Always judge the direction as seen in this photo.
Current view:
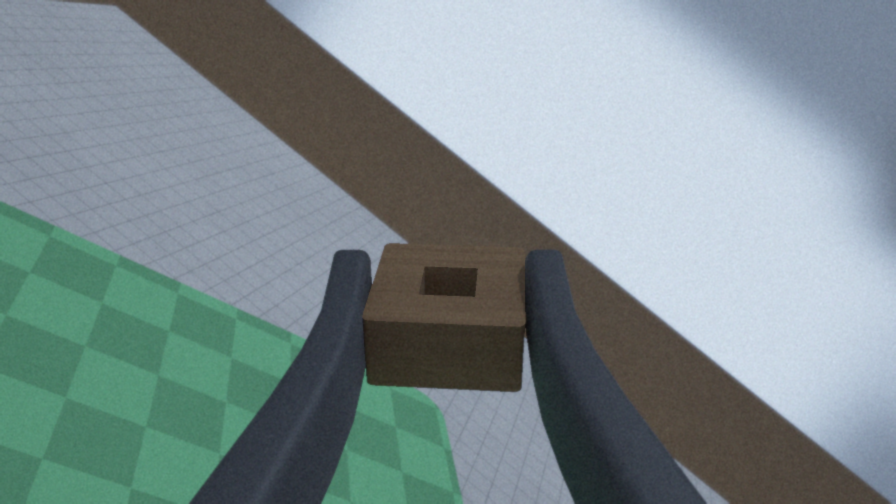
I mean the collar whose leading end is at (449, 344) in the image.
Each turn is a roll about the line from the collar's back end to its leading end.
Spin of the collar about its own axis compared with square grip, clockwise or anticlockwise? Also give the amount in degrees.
clockwise, 4.6 degrees
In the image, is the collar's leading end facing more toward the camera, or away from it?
away
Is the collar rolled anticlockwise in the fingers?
no
